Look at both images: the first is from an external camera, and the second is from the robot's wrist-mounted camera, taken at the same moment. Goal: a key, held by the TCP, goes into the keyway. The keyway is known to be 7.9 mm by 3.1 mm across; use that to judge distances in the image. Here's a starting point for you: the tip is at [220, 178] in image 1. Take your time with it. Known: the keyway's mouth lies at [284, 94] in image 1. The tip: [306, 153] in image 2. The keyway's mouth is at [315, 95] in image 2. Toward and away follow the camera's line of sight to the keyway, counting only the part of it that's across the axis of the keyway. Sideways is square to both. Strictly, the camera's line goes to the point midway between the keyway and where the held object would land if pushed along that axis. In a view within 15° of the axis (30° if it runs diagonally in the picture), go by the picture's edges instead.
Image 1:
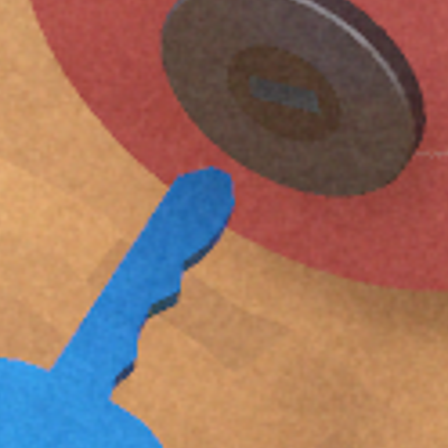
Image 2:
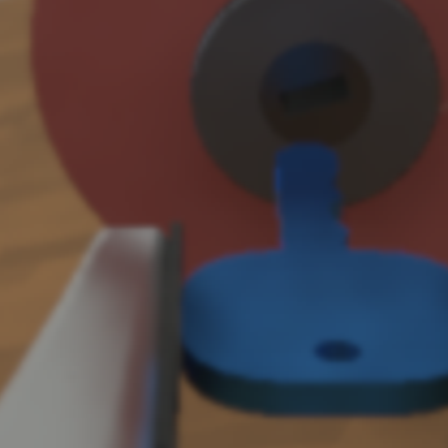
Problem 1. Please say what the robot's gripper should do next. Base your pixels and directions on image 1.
Turn the key 18° counterclockwise, as seen from its back end. Shift the key 0.6 mm right and 3.3 mm to the near side. Then slide it straight in.
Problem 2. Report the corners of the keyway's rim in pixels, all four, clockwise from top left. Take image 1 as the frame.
[248, 74], [316, 91], [320, 113], [252, 96]
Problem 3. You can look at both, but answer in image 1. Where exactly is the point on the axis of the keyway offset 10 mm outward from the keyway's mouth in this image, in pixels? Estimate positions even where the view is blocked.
[240, 158]
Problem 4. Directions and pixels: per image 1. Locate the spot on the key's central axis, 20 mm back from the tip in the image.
[130, 318]
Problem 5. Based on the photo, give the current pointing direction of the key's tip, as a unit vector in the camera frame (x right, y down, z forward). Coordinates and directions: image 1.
[0.40, -0.62, 0.68]
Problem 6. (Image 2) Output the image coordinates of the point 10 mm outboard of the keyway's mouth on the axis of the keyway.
[318, 124]
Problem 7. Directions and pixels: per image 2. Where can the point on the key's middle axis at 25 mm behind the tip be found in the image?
[319, 243]
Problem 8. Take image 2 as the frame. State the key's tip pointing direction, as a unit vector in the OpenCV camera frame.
[0.00, -0.42, 0.91]
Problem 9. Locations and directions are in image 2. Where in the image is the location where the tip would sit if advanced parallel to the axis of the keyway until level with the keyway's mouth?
[304, 120]
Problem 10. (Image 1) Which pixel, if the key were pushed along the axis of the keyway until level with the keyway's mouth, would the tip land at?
[268, 107]
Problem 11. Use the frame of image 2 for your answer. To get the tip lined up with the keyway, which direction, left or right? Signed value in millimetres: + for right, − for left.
+1.5
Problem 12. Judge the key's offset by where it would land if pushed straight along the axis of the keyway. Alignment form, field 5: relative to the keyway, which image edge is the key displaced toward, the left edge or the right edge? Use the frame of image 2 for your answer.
Left edge
